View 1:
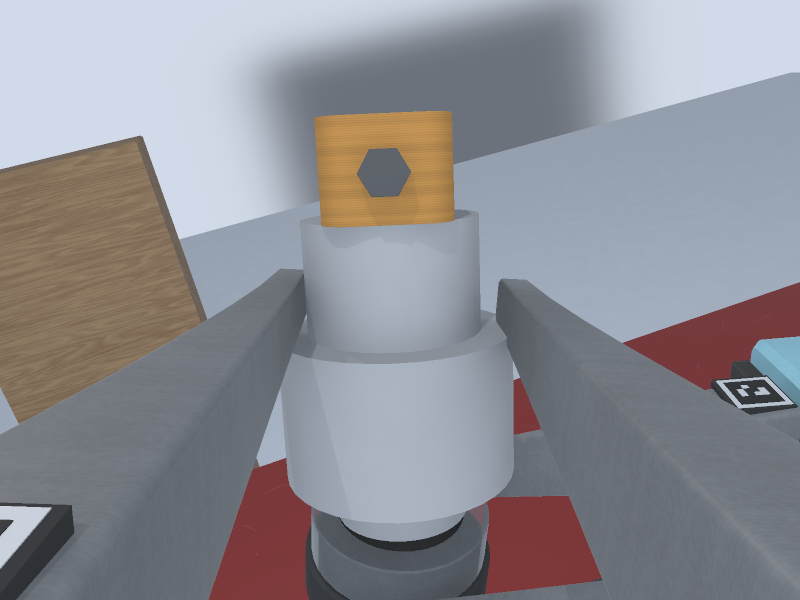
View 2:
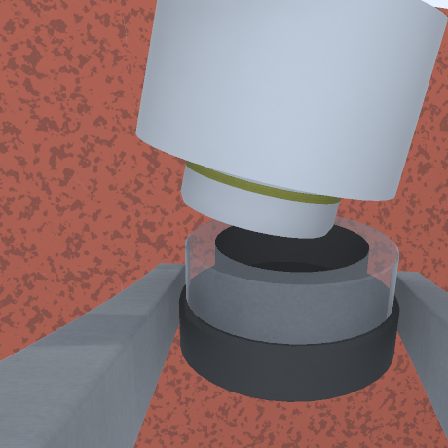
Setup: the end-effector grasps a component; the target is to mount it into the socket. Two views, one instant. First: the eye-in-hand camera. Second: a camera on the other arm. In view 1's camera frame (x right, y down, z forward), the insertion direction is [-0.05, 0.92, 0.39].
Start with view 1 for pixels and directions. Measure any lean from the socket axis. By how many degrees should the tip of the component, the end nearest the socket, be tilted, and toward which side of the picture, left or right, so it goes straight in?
6° to the left
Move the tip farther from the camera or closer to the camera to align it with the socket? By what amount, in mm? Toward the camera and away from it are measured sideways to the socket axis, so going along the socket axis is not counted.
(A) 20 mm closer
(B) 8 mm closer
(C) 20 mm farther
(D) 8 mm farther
D
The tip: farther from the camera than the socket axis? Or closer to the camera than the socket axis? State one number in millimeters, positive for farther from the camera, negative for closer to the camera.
-8
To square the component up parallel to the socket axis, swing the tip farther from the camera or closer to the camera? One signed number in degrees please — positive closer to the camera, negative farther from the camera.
-11
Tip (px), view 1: [402, 505]
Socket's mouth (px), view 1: [400, 503]
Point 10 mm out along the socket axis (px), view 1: [402, 471]
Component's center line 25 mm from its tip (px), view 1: [398, 405]
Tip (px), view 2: [256, 213]
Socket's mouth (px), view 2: [292, 242]
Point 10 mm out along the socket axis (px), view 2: [294, 195]
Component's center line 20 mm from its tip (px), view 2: [279, 114]
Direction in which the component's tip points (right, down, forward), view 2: [-0.23, 0.92, 0.32]
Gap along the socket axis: 6 mm
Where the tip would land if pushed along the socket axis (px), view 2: [255, 241]
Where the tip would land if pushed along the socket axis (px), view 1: [401, 525]
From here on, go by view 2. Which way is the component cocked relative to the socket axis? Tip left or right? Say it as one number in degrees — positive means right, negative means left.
-11
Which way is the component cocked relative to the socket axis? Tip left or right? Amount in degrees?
11 degrees left
